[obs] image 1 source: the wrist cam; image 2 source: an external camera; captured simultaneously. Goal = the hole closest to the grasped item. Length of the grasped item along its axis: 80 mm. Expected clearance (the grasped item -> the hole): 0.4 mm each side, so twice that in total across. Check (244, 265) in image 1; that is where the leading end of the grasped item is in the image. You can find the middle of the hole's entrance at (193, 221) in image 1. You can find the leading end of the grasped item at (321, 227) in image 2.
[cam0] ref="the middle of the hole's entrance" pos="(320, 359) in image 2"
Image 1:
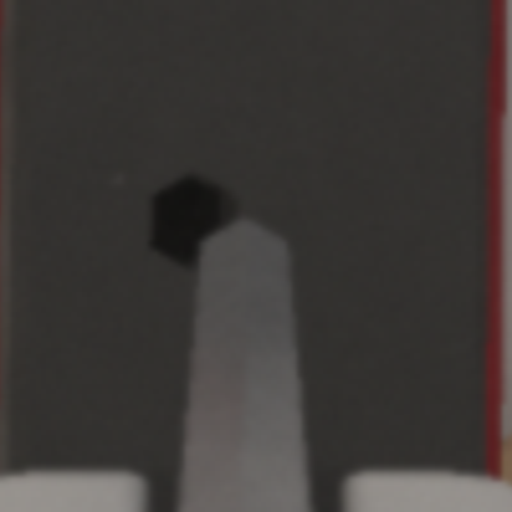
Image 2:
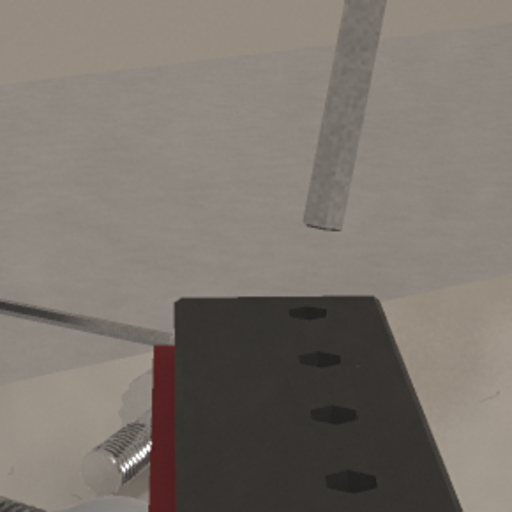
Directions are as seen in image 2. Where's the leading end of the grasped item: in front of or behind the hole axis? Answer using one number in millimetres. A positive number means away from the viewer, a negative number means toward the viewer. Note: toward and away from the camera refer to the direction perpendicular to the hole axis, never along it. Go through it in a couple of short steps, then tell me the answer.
Leading end at (321, 227), hole at (320, 359)
Gap along the axis ≈ 16.8 mm
Pushed straight in, it lands at (318, 354)
Its miss has a component of 4.7 px away from the viewer
Scale that way ≈ 2.67 px/mm
Offset = 4.7 / 2.67 = 1.8 mm
=> +1.8
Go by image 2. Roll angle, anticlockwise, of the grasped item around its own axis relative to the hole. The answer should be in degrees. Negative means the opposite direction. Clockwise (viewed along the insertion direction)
+1
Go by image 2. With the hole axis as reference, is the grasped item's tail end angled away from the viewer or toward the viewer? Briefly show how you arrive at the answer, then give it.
If it were straight, the grasped item would be seen about 75° from end-on
It's seen about 84° from end-on
Its tail end leans 84 - 75 = 9° away from the viewer, so its leading end points toward the viewer
=> away
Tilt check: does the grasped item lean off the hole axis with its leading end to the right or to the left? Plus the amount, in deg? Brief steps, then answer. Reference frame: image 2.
Leading end at (321, 227)
20 mm back along its center line: (353, 65)
If it were straight, that would be at (326, 65)
The difference has a component of 27.0 px to the right
At about 8.39 px/mm, that's 27.0 / 8.39 = 3.2 mm
Its tail end leans asin(3.2 / 20) = 9° that way, so its leading end points to the left
=> left, 9°
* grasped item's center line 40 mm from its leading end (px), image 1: (244, 450)
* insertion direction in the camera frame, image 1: [-0.16, 0.02, 0.99]
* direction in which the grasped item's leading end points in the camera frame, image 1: [0.01, -0.11, 0.99]
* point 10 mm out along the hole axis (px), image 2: (322, 284)
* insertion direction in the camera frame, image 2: [0.02, 0.93, 0.37]
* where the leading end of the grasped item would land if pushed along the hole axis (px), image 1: (194, 251)
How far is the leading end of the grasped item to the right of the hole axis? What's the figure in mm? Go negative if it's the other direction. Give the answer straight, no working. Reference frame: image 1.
+0.1
